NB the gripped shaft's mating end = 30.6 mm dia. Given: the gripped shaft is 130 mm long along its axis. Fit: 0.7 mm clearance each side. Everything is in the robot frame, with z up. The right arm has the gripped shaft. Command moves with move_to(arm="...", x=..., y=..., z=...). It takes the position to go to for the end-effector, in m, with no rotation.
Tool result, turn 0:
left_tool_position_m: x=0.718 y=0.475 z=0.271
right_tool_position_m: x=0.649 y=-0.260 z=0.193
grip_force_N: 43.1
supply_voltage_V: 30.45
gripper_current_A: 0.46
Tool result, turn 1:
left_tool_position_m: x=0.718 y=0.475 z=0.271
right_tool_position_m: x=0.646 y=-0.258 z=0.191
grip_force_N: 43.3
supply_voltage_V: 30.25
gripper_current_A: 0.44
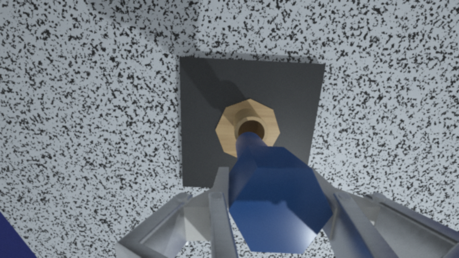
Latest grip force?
43.3 N
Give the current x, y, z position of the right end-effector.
x=0.646 y=-0.258 z=0.191
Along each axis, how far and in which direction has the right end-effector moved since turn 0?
x=-0.003 y=0.002 z=-0.002
